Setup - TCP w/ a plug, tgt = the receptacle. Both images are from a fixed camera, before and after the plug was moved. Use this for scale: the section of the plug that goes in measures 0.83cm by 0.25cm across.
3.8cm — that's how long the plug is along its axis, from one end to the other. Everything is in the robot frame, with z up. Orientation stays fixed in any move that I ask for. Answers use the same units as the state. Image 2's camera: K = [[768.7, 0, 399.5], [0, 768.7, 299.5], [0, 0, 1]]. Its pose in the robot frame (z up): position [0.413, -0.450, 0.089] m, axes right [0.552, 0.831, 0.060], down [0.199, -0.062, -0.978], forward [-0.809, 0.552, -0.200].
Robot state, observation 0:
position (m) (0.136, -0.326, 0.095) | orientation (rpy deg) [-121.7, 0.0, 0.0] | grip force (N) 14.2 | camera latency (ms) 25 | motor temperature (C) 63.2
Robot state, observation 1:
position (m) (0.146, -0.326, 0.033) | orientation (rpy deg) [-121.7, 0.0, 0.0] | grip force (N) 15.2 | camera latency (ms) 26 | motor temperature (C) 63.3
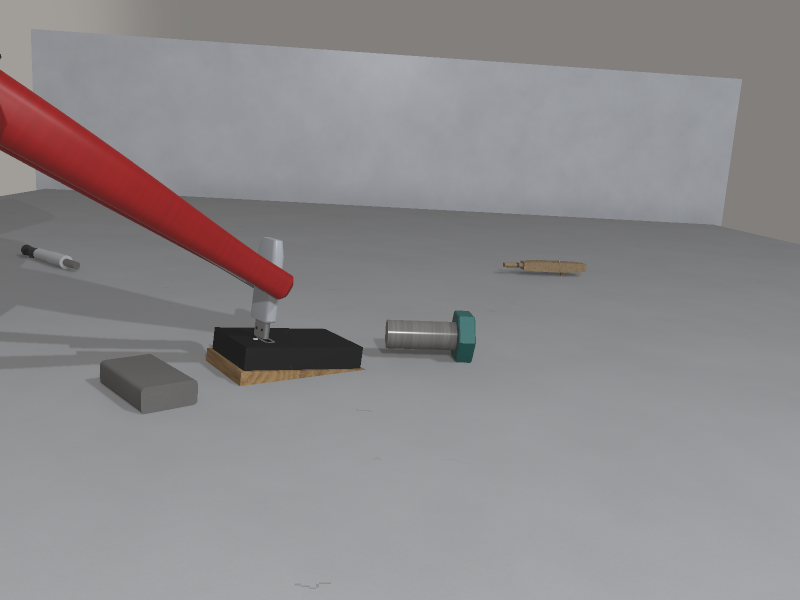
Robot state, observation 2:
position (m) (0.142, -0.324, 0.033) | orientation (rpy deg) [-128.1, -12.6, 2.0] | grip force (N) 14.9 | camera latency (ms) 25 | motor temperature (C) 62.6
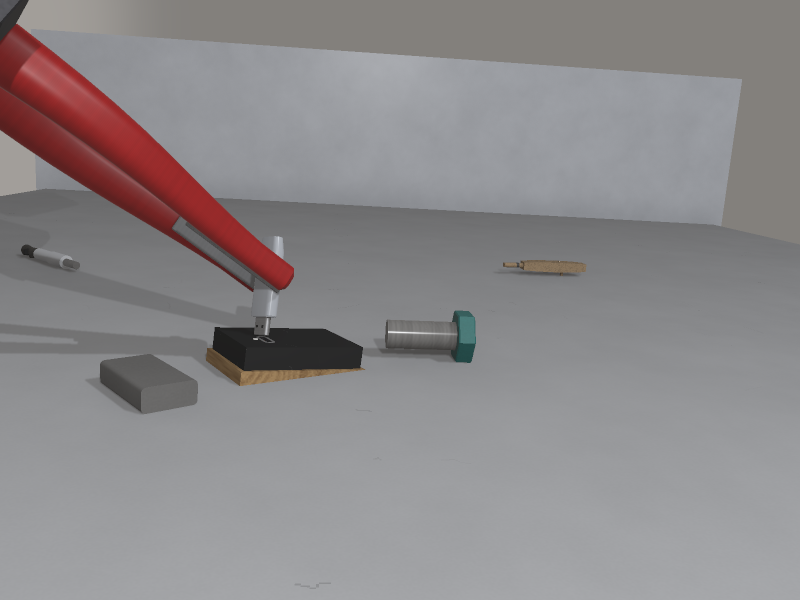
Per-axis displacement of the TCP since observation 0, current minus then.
(0.006, 0.002, -0.062)
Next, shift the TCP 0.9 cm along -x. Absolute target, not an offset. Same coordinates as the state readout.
(0.133, -0.324, 0.033)
